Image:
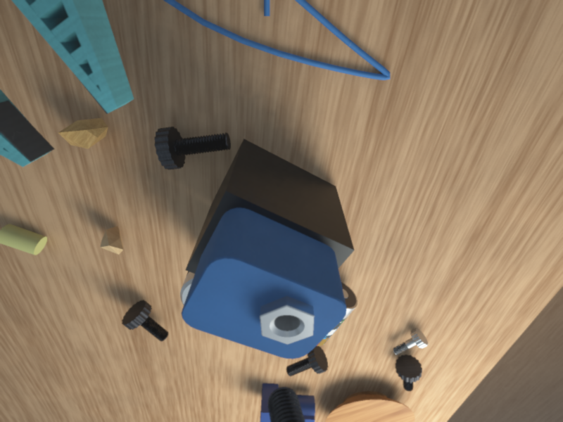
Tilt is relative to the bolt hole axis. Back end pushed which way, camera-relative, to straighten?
Away from the camera.
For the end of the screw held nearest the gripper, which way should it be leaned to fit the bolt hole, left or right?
left
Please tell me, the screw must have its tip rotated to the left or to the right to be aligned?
To the right.
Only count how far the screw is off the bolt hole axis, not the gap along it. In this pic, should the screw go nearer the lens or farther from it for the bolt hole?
Nearer
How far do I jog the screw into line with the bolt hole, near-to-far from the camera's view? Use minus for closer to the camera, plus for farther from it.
-1.3 mm
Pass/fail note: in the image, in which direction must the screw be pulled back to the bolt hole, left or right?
Right
